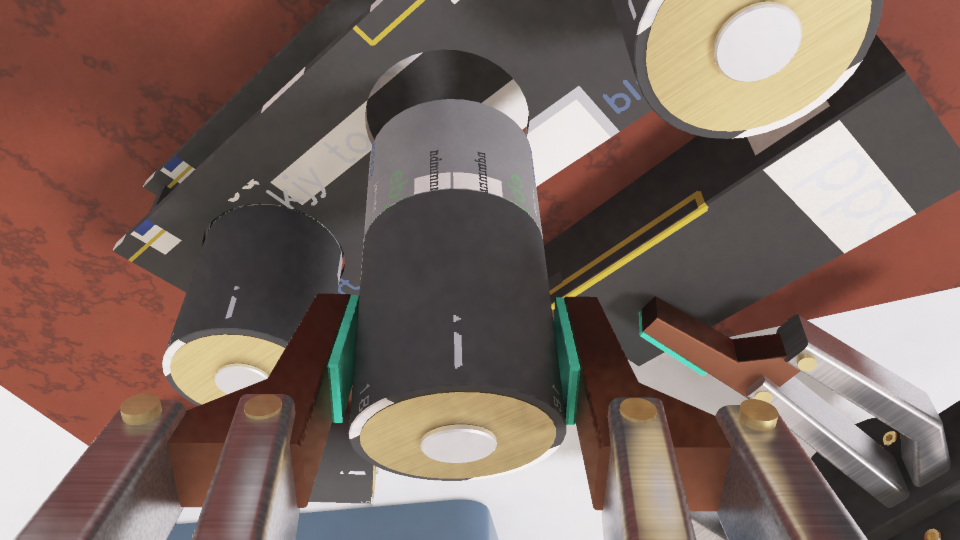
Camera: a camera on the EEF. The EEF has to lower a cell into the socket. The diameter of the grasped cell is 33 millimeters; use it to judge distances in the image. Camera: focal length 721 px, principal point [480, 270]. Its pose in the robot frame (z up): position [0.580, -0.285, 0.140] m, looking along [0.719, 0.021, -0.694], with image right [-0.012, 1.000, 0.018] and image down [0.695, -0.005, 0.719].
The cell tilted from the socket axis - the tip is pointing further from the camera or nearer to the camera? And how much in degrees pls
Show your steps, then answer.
Tip at [451, 162]
50 mm back along its center line: [456, 376]
If it were straight, that would be at [448, 359]
The difference has a component of 17.9 px further from the camera
At about 3.75 px/mm, that's 17.9 / 3.75 = 4.8 mm
Its rear end leans asin(4.8 / 50) = 6° that way, so its tip points nearer to the camera
=> nearer, 6°
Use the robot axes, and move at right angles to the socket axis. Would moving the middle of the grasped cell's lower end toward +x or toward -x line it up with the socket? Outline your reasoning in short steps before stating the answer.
Move to the right ≈ -1.0 mm, along [0.03, 1.00, 0.00]
Move further from the camera ≈ -3.3 mm, along [1.00, -0.03, 0.00]
x: -1.0 × 0.03 + -3.3 × 1.0 = -3.3 mm
=> -x
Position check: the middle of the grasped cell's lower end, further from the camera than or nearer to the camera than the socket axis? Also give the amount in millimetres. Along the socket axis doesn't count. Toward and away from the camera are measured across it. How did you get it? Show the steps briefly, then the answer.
Tip at [451, 162], socket at [447, 124]
Gap along the axis ≈ 8.8 mm
Pushed straight in, it lands at [452, 137]
Its miss has a component of 12.9 px further from the camera
Scale that way ≈ 3.94 px/mm
Offset = 12.9 / 3.94 = 3.3 mm
=> further, 3.3 mm
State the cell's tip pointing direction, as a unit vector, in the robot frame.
[-0.10, -0.02, -1.00]
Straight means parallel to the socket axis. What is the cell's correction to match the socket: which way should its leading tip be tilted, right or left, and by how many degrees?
Right, 2 degrees
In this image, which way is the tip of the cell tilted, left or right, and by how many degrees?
Left, 2 degrees
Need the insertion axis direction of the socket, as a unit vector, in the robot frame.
[0.00, 0.00, -1.00]
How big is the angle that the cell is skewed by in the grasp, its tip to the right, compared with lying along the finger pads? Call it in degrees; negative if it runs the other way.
-2
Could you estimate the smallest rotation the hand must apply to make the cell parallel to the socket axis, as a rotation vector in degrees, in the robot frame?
[1, -6, 0]
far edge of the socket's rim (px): [446, 187]
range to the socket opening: 15.4 cm
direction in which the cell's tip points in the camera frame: [-0.04, -0.78, 0.62]
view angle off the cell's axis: 43°
